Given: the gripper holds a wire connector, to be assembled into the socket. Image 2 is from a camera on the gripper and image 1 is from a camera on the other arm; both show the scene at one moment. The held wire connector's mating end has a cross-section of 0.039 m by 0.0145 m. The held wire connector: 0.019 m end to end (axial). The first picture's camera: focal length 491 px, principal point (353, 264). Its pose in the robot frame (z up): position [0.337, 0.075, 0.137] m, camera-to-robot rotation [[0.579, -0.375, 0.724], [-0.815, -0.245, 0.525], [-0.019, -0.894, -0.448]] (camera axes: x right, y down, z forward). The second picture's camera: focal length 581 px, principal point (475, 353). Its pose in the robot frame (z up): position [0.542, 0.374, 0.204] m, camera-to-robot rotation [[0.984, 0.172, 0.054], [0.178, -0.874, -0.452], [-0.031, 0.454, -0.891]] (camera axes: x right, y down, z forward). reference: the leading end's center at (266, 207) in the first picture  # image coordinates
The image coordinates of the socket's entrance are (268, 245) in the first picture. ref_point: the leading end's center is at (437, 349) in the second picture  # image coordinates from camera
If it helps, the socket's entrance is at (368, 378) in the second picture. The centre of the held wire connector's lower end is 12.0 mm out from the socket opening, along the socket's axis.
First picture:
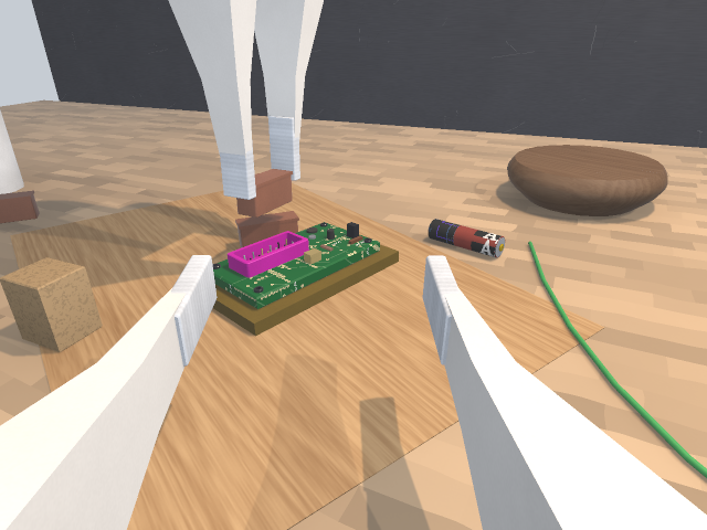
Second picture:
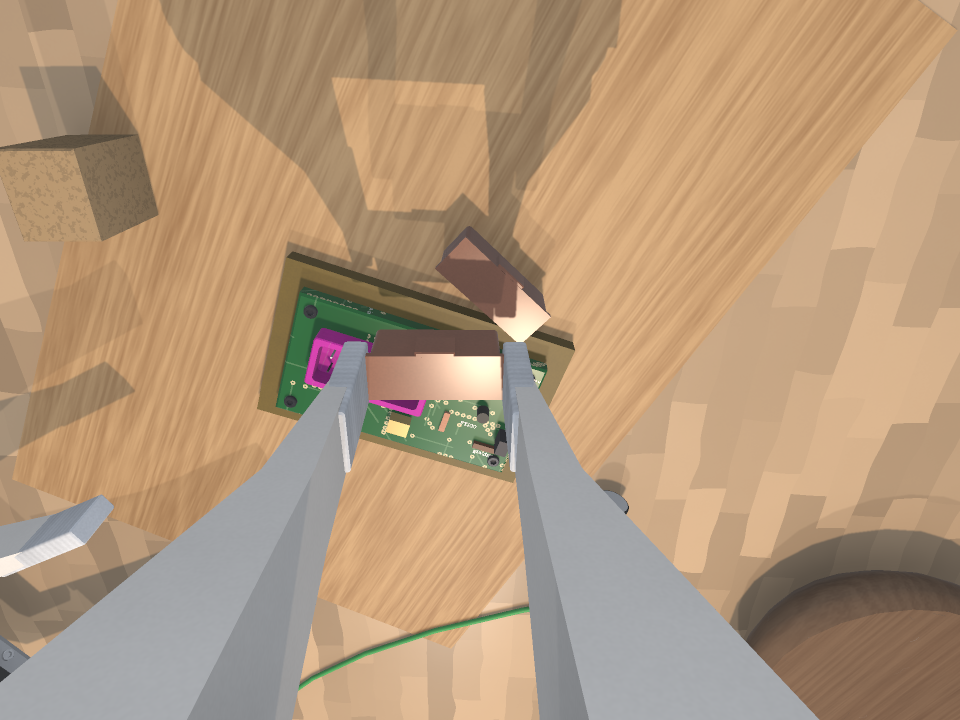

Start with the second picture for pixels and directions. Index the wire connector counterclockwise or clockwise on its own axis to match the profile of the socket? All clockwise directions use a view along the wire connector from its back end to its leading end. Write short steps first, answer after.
Across its leading end, its midline runs from (377, 349) to (497, 349)
Matched to the socket, that would run from (379, 332) to (493, 365)
So it's rolled about 18° counterclockwise
Final answer: clockwise
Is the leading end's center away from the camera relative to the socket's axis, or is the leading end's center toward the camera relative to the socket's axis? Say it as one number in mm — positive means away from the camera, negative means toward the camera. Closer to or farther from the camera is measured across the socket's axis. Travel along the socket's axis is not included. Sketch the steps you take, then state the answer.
The second picture: leading end at (437, 349), socket at (368, 378)
The first picture: leading end at (266, 207), socket at (268, 245)
Let g be the gap along the axis, d the offset away from the second picture's camera, and s the offset to the right in the second picture
s ≈ 19.5 mm
In the second picture it looks -16.9 mm out along the axis: 0.53 g + 0.85 d - 0.07 s = -16.9
In the first picture it looks 24.0 mm out along the axis: 0.91 g - 0.33 d + 0.23 s = 24.0
Solving: g = 12.1 mm, d = -25.8 mm
Final answer: -25.8
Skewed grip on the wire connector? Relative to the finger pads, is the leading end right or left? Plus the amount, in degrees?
0°
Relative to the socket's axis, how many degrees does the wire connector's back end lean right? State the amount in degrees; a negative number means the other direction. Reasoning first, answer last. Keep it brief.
Leading end at (437, 349)
10 mm back along its center line: (436, 364)
If it were straight, that would be at (434, 363)
The difference has a component of 1.7 px right
At about 3.21 px/mm, that's 1.7 / 3.21 = 0.5 mm
Its back end leans asin(0.5 / 10) = 3° that way, so its leading end points left
Final answer: 3
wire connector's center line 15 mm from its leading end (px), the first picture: (264, 183)
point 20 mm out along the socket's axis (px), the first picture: (265, 213)
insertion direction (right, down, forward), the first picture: [0.02, 0.89, 0.45]
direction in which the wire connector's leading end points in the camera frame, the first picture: [-0.01, 0.91, 0.41]
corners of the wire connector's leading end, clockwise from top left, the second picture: (376, 329), (497, 329), (496, 368), (379, 368)
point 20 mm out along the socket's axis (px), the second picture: (357, 408)
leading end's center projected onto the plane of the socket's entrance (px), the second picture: (440, 333)
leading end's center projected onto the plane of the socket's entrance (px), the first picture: (268, 225)
